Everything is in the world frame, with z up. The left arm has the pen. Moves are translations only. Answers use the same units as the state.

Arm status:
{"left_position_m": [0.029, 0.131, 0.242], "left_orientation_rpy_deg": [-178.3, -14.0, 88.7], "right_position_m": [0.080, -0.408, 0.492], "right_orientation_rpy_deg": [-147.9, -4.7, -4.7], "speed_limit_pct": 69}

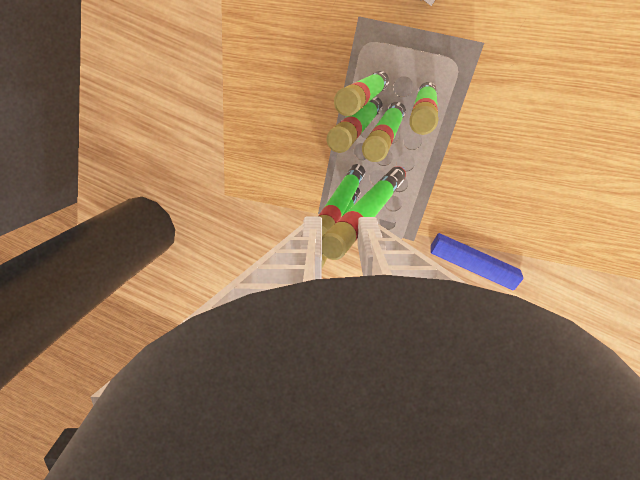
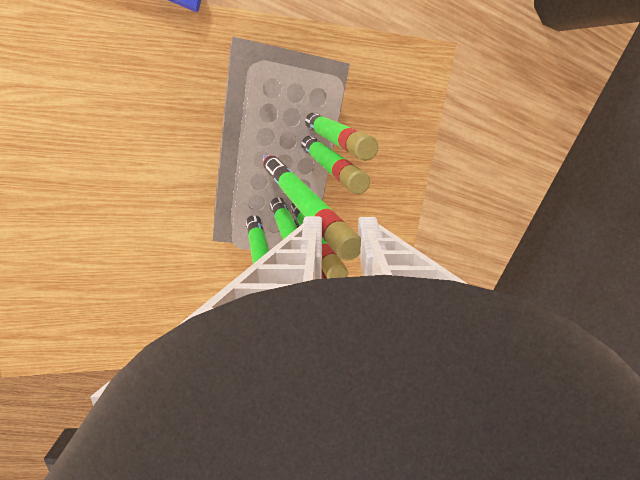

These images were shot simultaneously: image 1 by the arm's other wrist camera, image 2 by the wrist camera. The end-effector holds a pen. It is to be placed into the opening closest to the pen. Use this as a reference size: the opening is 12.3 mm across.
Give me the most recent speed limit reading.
69%
